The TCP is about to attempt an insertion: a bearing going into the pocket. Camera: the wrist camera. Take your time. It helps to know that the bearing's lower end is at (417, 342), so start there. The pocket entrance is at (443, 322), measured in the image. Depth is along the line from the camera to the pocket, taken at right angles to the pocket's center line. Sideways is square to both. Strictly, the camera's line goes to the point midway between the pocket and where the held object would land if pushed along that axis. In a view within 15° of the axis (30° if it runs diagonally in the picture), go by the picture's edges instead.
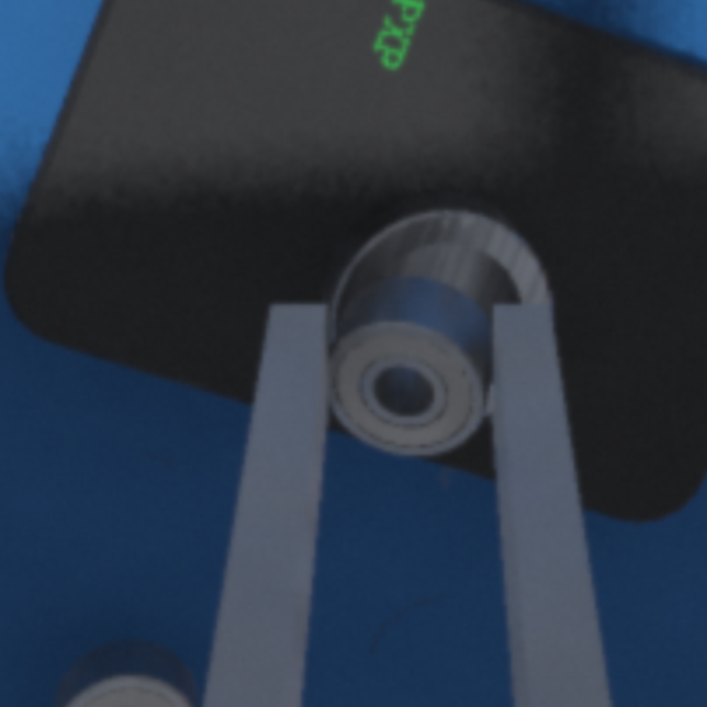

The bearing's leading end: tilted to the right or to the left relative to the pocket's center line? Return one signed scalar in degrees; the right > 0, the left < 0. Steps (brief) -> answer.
Leading end at (417, 342)
10 mm back along its center line: (399, 406)
If it were straight, that would be at (435, 379)
The difference has a component of 44.3 px to the left
At about 10.32 px/mm, that's 44.3 / 10.32 = 4.3 mm
Its tail end leans asin(4.3 / 10) = 25° that way, so its leading end points to the right
So: +25
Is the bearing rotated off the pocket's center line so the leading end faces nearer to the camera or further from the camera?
Nearer
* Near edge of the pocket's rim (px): (409, 252)
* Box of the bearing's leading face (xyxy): [340, 276, 497, 405]
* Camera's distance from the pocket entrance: 19.0 cm
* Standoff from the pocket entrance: 4.9 mm
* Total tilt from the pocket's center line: 27°
